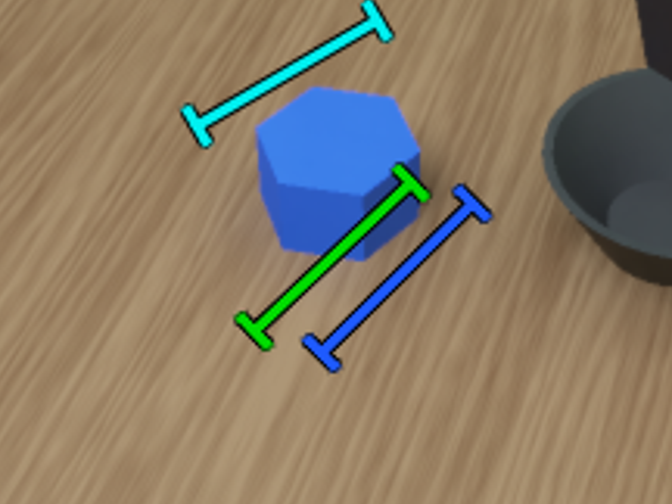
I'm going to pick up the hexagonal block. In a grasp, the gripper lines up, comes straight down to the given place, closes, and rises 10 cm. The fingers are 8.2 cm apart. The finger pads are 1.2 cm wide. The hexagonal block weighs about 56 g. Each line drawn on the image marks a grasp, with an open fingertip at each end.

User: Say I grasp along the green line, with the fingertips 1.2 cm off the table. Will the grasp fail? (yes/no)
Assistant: yes
